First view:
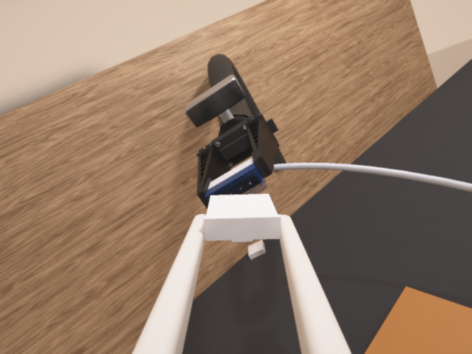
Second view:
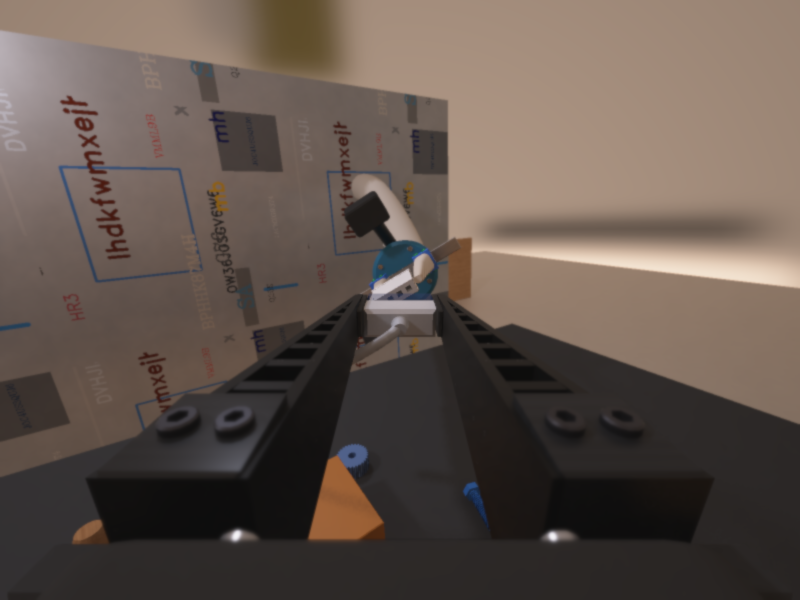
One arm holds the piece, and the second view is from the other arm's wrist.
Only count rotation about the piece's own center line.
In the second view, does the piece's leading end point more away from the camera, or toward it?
Toward
